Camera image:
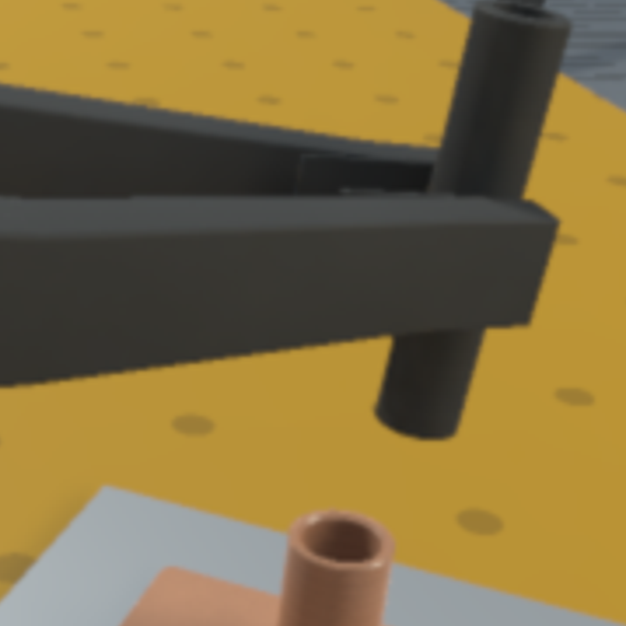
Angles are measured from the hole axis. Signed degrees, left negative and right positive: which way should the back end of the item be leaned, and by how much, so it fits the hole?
-4.5°
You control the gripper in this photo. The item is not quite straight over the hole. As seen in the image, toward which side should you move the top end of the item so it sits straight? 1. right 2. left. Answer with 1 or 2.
2
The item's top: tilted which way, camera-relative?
Away from the camera.
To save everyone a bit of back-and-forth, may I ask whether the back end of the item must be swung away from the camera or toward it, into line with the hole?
Toward
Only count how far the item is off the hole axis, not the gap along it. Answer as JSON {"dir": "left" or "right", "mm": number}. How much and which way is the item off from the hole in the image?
{"dir": "right", "mm": 9.9}
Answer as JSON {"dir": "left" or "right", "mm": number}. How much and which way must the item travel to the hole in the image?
{"dir": "left", "mm": 9.9}
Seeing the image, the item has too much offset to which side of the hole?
The right
